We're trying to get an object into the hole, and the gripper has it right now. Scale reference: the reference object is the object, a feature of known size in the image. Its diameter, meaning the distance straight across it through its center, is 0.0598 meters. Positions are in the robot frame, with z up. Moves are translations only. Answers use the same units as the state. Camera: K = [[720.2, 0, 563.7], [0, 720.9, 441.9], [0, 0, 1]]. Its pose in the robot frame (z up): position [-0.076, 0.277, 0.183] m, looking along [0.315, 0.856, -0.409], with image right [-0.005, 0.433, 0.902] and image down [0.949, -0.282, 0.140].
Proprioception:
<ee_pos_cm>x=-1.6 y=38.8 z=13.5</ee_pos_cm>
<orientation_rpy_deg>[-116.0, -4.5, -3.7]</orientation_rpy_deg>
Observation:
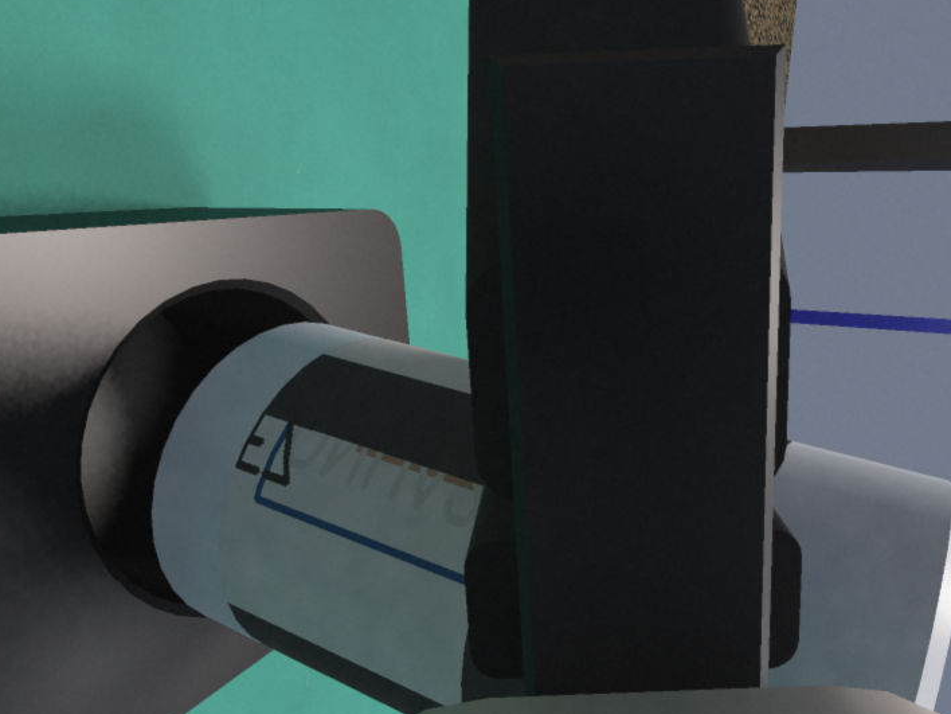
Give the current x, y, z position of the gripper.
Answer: x=-1.6 y=38.8 z=13.5
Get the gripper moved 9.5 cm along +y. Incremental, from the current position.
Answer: x=0.0 y=9.5 z=0.0
